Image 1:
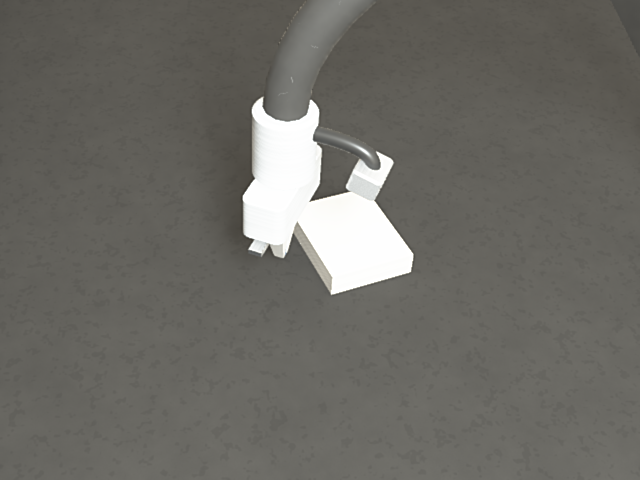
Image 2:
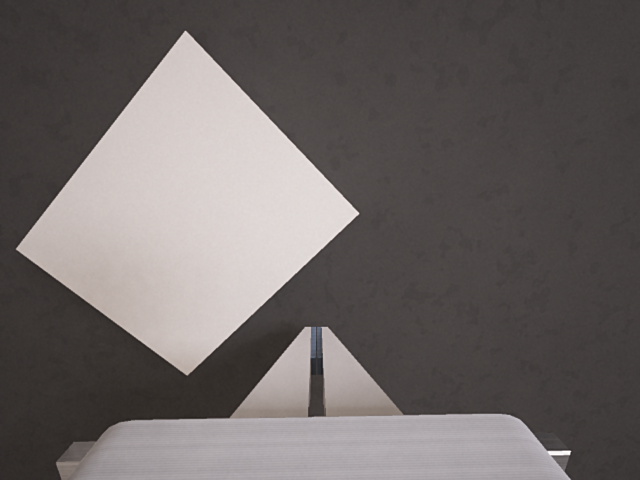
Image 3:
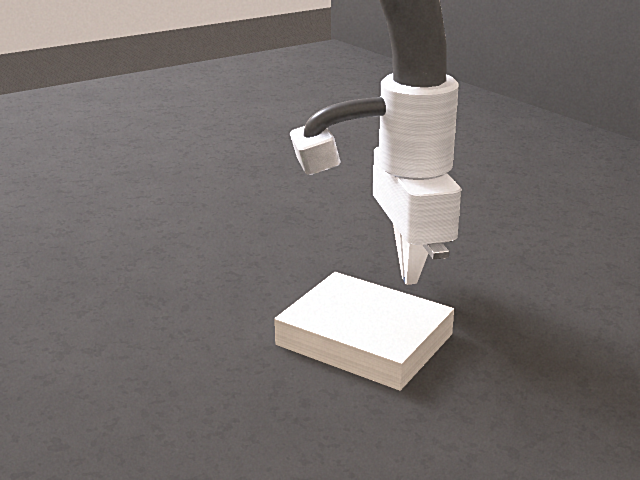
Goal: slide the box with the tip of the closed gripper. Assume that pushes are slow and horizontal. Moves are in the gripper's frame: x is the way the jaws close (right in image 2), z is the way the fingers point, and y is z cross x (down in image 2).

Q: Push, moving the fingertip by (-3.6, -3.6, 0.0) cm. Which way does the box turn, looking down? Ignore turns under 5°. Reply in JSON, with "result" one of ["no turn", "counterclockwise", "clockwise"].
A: {"result": "no turn"}
